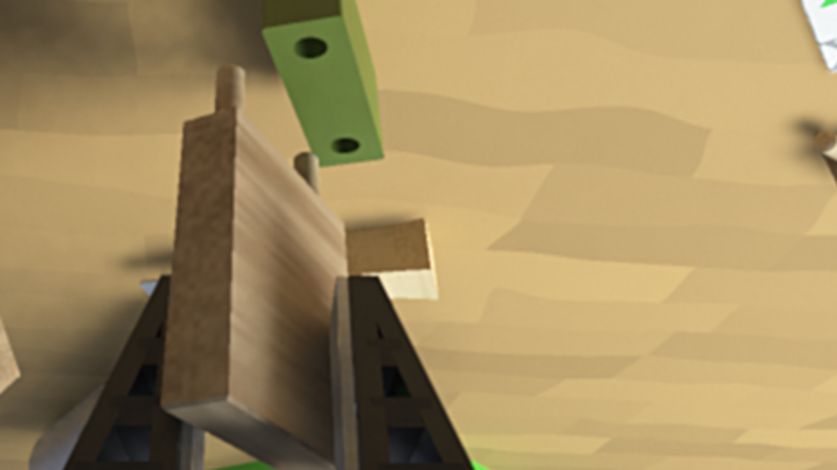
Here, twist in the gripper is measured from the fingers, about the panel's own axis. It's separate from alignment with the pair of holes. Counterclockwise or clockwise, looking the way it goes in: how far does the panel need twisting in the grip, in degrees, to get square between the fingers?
clockwise, 26.4 degrees
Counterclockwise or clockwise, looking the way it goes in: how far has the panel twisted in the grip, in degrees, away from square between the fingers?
counterclockwise, 26.4 degrees
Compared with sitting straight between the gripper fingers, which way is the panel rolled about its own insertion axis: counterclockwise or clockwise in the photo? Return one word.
counterclockwise
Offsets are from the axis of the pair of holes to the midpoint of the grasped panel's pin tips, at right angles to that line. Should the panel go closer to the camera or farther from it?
Closer
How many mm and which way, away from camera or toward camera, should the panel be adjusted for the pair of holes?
3.7 mm toward the camera.
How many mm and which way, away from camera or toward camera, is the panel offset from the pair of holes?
3.7 mm away from the camera.
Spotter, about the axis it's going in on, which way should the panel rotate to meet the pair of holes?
Clockwise
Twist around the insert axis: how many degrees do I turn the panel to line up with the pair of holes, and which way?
11.9°, clockwise
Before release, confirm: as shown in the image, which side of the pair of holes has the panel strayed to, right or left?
Left
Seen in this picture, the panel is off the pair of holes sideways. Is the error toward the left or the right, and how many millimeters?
Toward the left, 9.3 mm
